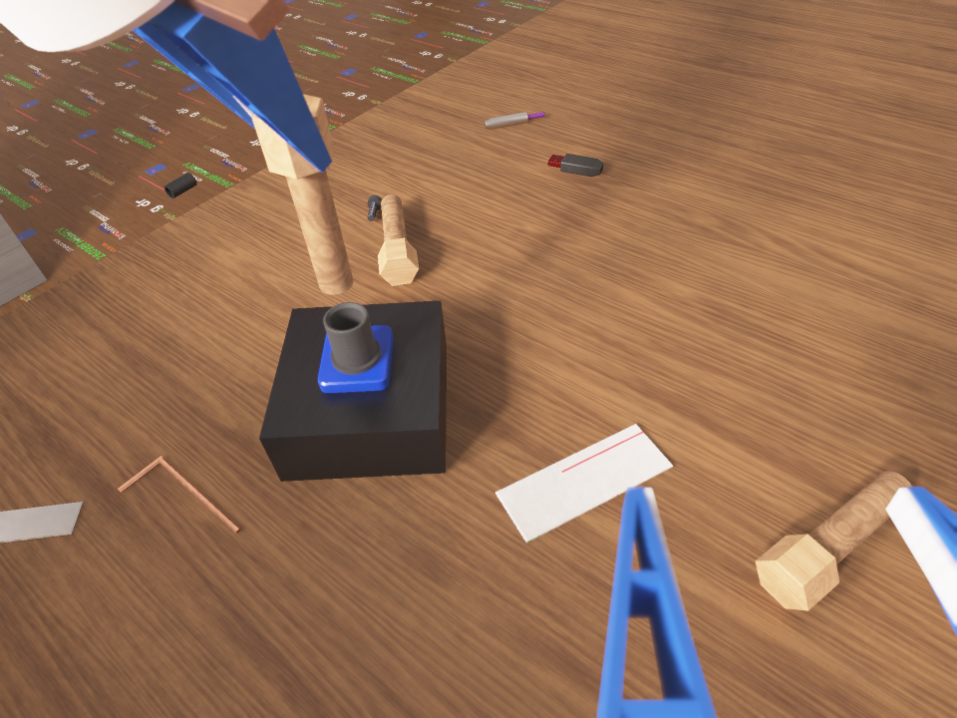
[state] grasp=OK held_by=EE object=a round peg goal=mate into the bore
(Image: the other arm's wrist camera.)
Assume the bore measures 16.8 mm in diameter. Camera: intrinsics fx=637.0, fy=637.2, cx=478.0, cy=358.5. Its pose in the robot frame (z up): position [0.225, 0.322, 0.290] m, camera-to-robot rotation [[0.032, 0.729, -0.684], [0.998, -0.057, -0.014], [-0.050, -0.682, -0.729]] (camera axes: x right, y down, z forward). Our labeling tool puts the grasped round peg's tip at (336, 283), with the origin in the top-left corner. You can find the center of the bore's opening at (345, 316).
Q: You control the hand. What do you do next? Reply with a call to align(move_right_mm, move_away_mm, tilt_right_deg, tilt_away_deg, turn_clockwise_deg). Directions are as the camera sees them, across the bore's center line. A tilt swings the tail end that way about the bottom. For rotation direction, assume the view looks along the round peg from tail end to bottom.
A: align(0.0, -0.2, 0, 0, 0)
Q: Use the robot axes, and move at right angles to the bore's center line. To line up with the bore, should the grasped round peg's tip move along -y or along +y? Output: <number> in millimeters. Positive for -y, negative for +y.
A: 0.0
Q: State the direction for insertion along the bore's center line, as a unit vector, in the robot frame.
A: [0.00, 0.00, -1.00]
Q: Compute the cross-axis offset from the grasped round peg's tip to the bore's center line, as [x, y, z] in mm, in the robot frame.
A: [0.2, 0.0, 0.0]
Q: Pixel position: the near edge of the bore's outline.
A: (348, 327)
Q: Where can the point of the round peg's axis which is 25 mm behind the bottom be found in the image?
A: (324, 240)
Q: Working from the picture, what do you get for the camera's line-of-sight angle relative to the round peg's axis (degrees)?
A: 51.8
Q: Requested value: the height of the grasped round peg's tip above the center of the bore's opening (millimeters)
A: 21.4
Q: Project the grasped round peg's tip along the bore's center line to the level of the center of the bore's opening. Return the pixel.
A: (345, 316)
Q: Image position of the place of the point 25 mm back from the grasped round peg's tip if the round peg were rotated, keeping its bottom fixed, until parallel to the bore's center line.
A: (324, 240)
